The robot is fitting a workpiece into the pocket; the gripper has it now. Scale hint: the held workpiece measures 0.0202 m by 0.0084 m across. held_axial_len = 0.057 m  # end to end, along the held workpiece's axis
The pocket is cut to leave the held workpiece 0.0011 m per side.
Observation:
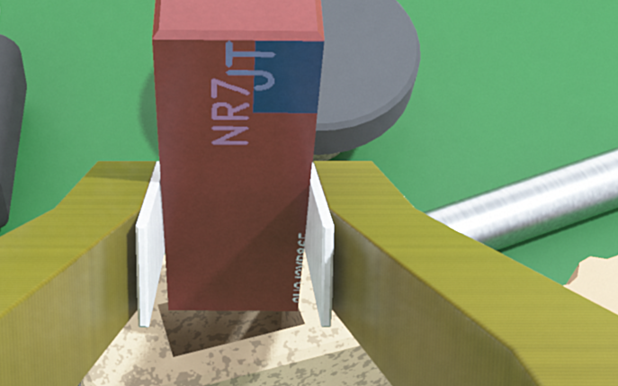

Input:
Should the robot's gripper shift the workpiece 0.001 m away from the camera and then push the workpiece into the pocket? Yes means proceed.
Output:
No. Twist the workpiece 17° counterclockwise, as seen from its tail end. Then make that move, and push it straight in.
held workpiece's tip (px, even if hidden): (233, 291)
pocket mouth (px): (230, 314)
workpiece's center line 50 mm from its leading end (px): (237, 55)
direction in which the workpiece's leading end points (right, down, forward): [-0.01, 0.69, 0.72]
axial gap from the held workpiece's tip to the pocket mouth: 0.008 m
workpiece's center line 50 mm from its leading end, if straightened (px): (236, 55)
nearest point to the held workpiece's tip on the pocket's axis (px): (231, 286)
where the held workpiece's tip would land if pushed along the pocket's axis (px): (232, 319)
